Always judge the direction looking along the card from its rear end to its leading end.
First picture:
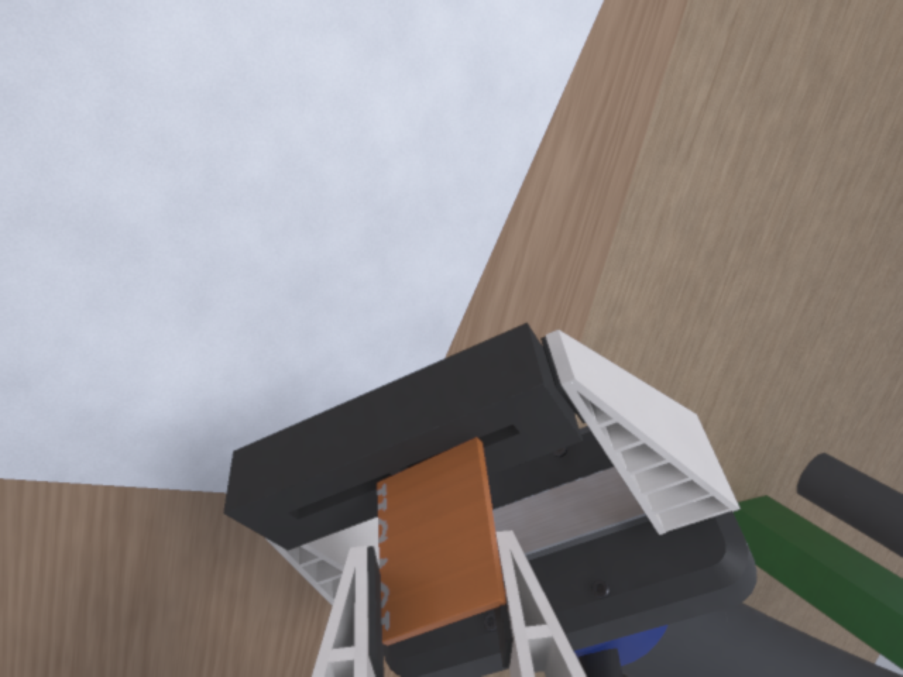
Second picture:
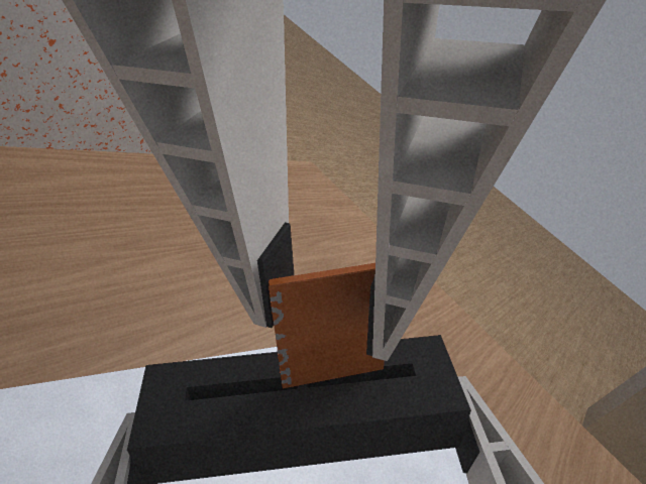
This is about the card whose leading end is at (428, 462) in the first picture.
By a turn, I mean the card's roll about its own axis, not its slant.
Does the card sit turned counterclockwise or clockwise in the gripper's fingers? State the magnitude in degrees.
counterclockwise, 31.9°
